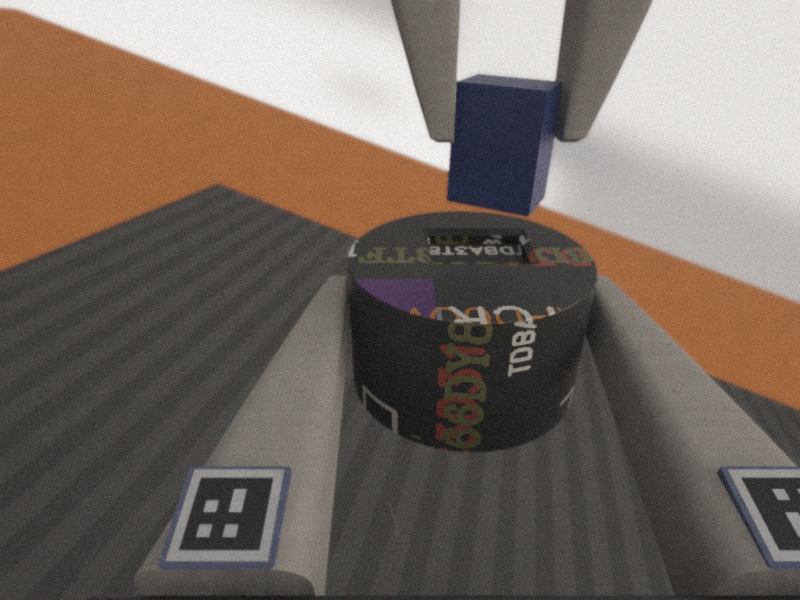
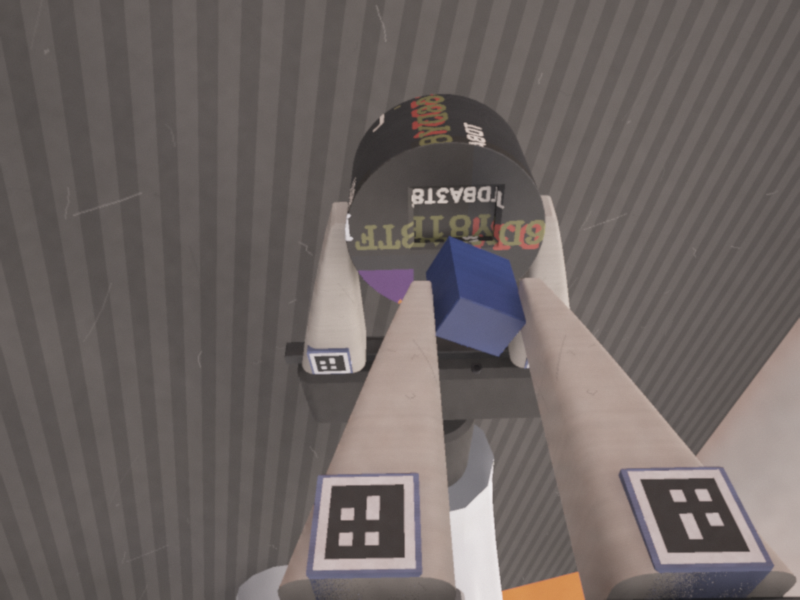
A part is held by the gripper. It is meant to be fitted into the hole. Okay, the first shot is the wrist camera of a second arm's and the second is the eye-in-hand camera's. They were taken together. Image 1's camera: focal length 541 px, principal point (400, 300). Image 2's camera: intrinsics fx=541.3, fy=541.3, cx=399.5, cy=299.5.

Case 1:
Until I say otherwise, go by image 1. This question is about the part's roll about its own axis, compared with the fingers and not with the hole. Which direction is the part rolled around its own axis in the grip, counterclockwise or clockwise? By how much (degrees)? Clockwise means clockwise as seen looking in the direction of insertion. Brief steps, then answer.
Across its leading end, its midline runs from (457, 192) to (537, 207)
Square in the fingers, that would run from (454, 199) to (537, 200)
So it's rolled about 27° clockwise
Final answer: 27 degrees clockwise
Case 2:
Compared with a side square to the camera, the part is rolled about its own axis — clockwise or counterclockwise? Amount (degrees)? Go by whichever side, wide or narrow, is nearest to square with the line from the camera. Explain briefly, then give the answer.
Across its leading end, its midline runs from (457, 192) to (537, 207)
Square to the camera, that would run from (454, 196) to (538, 203)
So it's rolled about 16° clockwise
Final answer: 16 degrees clockwise
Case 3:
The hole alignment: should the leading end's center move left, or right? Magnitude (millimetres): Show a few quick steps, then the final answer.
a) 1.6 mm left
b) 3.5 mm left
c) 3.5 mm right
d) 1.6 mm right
Leading end at (496, 200), hole at (477, 244)
Gap along the axis ≈ 15.0 mm
Pushed straight in, it lands at (490, 256)
Its miss has a component of 13.7 px right
Scale that way ≈ 3.89 px/mm
Offset = 13.7 / 3.89 = 3.5 mm
Final answer: b
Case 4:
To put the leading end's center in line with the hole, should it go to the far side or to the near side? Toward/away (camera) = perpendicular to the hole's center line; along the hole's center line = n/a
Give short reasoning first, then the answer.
Image 1: leading end at (496, 200), hole at (477, 244)
Image 2: leading end at (467, 265), hole at (455, 218)
Let g be the gap along the axis, d the offset away from image 1's camera, and s the offset to the right in image 1
s ≈ 3.5 mm
In image 1 it looks 11.0 mm out along the axis: 0.91 g + 0.42 d - 0.01 s = 11.0
In image 2 it looks 14.1 mm out along the axis: 0.54 g - 0.79 d + 0.28 s = 14.1
Solving: g = 15.0 mm, d = -6.3 mm
Final answer: Far side
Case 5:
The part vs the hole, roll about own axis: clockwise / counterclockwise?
Clockwise
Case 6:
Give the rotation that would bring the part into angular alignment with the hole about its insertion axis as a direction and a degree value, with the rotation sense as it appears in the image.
anticlockwise 27 deg
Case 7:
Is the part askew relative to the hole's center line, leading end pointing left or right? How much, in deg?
1 degree left
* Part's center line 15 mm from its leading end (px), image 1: (503, 136)
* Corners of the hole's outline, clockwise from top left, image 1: (428, 230), (518, 230), (533, 261), (432, 261)
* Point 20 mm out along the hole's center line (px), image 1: (483, 170)
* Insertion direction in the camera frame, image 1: [0.00, 0.86, 0.51]
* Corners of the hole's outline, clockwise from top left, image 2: (413, 191), (499, 188), (494, 243), (414, 245)
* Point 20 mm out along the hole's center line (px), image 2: (461, 257)
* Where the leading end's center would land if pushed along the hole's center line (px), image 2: (462, 236)
